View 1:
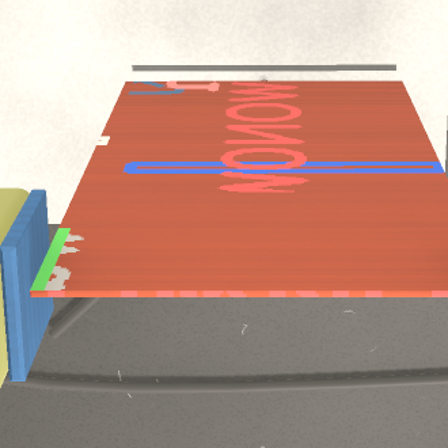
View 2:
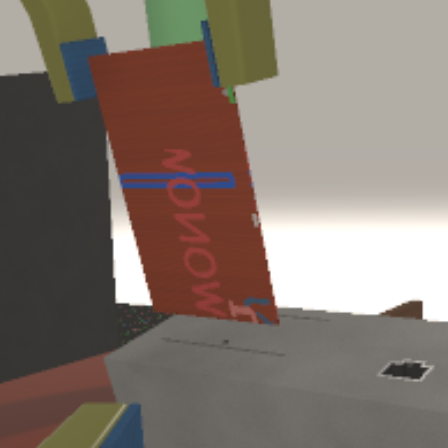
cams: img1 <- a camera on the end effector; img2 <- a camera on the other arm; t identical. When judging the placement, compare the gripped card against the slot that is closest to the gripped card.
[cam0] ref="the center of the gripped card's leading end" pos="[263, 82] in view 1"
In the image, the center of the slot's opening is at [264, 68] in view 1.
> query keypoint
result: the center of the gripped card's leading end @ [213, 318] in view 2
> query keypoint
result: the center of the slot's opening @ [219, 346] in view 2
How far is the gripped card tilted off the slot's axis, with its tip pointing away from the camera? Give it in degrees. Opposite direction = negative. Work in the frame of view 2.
0
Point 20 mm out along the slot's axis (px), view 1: [264, 95]
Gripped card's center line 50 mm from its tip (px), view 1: [264, 178]
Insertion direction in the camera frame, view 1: [0.00, -0.26, 0.97]
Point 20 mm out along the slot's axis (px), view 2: [206, 292]
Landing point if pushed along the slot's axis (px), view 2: [220, 346]
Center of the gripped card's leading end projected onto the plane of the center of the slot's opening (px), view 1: [263, 68]

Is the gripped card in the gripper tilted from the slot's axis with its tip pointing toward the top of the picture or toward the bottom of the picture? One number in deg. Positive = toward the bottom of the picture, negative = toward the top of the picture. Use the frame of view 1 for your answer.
-1
